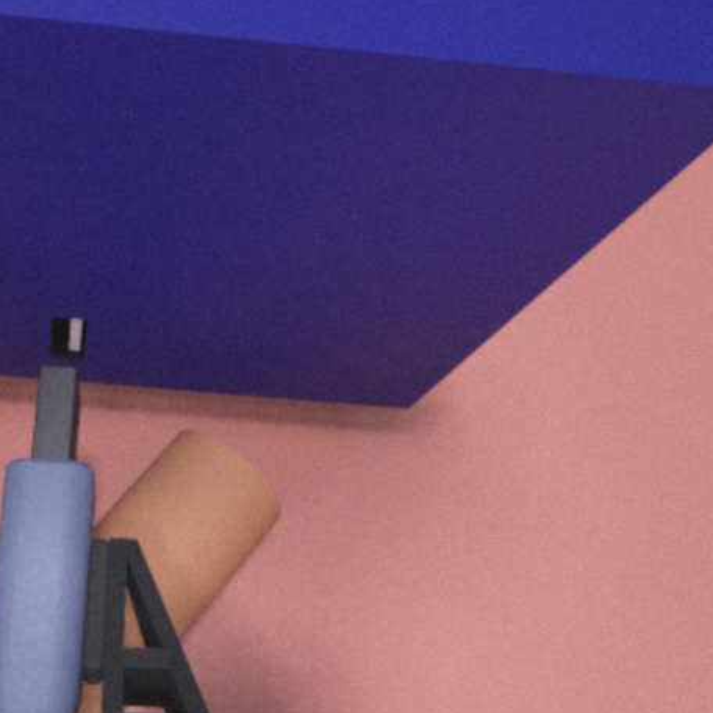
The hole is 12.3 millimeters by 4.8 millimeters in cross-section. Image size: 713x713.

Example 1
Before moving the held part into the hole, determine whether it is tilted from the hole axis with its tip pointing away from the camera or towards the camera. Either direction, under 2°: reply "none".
none

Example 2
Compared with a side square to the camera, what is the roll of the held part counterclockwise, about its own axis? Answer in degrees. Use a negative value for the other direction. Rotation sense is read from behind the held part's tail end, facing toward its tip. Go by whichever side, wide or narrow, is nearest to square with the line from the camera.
+5.0

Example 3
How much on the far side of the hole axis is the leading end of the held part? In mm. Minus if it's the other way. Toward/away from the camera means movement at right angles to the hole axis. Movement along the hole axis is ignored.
-4.4
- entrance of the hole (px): (68, 339)
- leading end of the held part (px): (61, 384)
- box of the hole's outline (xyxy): [50, 316, 88, 360]
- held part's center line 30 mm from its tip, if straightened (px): (38, 638)
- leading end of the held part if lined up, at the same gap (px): (63, 398)
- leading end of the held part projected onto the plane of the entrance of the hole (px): (67, 324)
